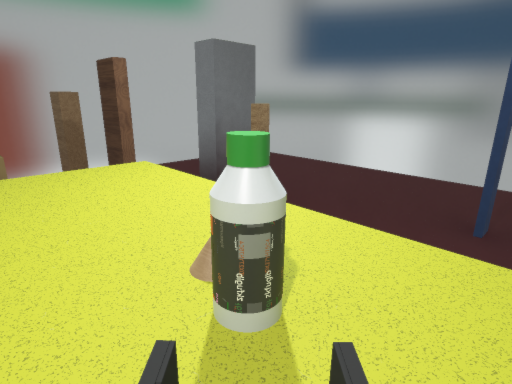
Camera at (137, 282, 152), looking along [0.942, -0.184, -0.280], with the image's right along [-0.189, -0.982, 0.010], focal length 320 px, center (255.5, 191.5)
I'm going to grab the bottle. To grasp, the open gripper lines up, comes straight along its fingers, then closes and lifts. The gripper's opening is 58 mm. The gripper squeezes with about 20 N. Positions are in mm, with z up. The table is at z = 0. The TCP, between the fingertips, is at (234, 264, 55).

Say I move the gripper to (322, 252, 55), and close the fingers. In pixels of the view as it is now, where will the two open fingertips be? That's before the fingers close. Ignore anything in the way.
(201, 254) and (291, 255)

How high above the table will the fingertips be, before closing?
55 mm

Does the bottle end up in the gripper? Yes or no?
No

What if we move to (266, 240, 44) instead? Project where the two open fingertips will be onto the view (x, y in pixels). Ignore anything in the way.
(229, 324) and (346, 325)

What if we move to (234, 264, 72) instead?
(175, 326) and (333, 327)

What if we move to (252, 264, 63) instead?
(178, 313) and (314, 315)

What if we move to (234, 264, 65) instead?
(176, 342) and (332, 344)
